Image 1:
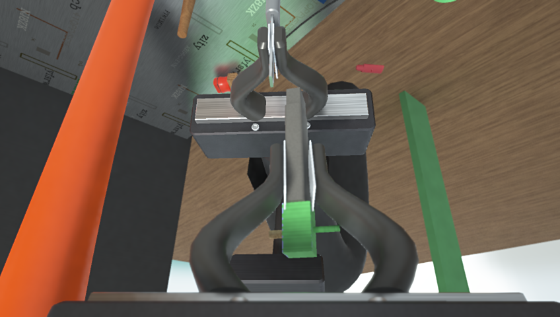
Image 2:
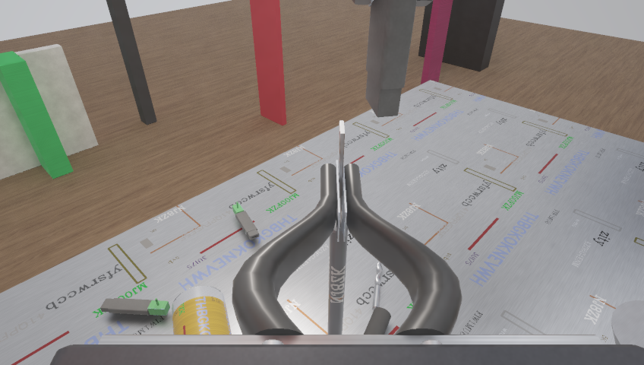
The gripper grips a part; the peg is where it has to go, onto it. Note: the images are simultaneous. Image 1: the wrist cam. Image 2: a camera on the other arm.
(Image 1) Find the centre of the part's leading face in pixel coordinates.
(296, 96)

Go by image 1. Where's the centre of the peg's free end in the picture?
(271, 81)

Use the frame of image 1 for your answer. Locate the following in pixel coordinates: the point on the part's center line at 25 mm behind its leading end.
(297, 143)

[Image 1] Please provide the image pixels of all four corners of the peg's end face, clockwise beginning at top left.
(268, 76), (272, 76), (273, 87), (270, 87)

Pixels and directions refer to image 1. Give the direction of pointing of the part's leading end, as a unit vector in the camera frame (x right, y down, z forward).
[0.00, -0.89, 0.45]

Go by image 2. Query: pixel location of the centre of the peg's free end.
(342, 126)

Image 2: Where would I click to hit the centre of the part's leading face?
(381, 106)

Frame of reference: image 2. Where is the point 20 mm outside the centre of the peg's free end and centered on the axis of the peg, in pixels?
(344, 66)

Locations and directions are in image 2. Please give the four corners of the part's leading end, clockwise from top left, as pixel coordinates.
(365, 97), (384, 96), (398, 116), (376, 118)

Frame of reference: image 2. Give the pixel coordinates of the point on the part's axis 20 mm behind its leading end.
(388, 40)

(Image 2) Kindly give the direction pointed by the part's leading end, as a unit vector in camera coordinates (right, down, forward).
[-0.01, 0.79, 0.61]

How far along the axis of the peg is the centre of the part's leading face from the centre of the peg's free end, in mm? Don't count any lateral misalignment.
7.9 mm

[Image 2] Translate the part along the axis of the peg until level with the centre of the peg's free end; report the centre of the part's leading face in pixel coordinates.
(378, 129)

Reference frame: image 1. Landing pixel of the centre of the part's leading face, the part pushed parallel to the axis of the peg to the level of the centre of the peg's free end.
(295, 82)

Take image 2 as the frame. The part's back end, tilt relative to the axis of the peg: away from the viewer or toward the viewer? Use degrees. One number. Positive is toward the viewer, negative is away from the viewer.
0

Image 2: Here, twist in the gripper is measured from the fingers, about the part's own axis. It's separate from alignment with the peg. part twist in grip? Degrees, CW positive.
-14°

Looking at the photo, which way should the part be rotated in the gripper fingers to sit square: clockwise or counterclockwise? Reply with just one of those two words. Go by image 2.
clockwise

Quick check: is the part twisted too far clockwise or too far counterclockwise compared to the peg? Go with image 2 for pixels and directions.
counterclockwise

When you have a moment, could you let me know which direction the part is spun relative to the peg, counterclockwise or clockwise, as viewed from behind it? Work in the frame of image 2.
Counterclockwise

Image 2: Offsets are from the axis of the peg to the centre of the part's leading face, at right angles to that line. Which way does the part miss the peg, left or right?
right

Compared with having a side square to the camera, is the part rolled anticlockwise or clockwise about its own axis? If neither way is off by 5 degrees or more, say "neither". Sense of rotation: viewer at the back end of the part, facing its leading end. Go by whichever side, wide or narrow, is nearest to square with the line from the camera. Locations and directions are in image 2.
Anticlockwise

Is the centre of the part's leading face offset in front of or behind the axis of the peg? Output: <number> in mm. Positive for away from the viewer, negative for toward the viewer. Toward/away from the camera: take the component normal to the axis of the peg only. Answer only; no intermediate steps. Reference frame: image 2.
-0.1
